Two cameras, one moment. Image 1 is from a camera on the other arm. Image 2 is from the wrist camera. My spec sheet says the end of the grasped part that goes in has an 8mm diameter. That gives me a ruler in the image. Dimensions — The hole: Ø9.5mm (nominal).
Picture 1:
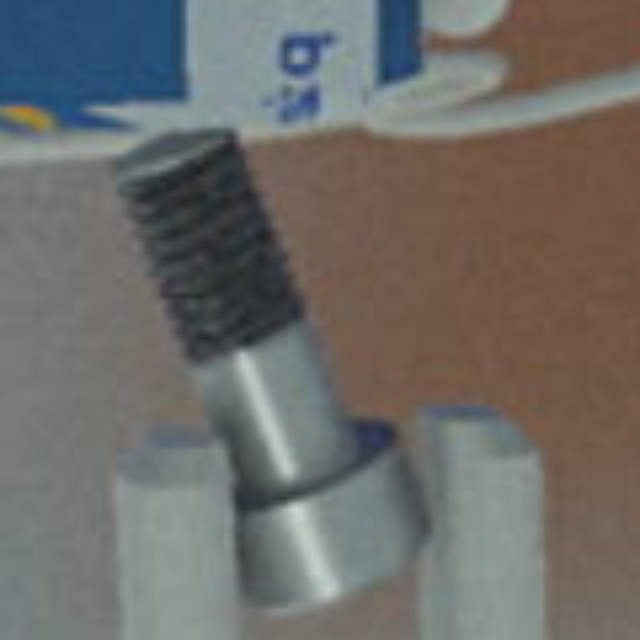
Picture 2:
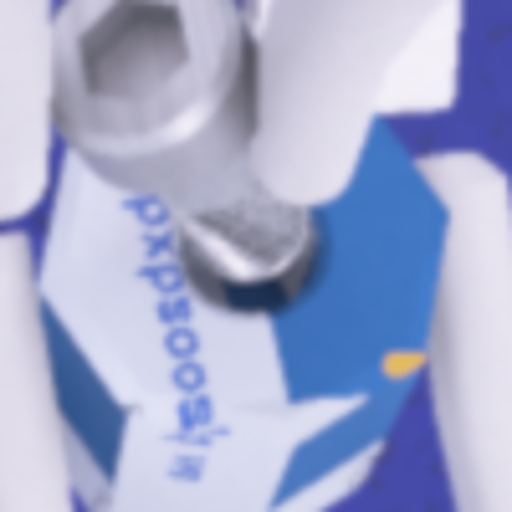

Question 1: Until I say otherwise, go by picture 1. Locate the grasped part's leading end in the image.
(170, 143)
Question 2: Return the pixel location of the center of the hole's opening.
(171, 111)
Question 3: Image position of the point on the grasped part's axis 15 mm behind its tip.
(263, 377)
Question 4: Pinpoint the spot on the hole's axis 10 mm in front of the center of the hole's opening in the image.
(176, 285)
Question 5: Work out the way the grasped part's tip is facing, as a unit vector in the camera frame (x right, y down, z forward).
[-0.38, -0.89, -0.26]
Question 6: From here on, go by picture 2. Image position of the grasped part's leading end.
(252, 227)
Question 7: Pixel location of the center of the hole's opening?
(249, 243)
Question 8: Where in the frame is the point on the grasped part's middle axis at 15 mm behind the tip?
(192, 137)
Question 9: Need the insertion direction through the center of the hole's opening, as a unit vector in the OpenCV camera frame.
[0.01, 0.21, 0.98]
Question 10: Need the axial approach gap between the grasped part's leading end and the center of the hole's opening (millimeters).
1.8 mm
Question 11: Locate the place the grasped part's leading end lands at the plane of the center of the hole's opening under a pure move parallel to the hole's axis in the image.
(249, 237)
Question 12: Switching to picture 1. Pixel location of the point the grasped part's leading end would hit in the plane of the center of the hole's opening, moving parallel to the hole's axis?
(169, 111)
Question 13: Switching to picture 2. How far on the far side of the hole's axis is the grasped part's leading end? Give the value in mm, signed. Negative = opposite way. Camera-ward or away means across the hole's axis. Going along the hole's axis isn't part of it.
0.4
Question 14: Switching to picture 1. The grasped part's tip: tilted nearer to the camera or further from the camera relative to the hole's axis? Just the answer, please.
nearer
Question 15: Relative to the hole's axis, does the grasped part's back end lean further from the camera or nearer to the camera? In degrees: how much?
further, 6 degrees
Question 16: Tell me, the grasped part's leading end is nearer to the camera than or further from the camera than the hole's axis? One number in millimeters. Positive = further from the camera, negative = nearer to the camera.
0.4
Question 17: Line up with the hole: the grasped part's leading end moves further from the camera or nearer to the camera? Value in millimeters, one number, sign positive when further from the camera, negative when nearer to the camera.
-0.4
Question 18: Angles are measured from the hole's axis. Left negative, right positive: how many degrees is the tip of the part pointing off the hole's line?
-20°
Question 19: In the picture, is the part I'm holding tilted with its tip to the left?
Yes
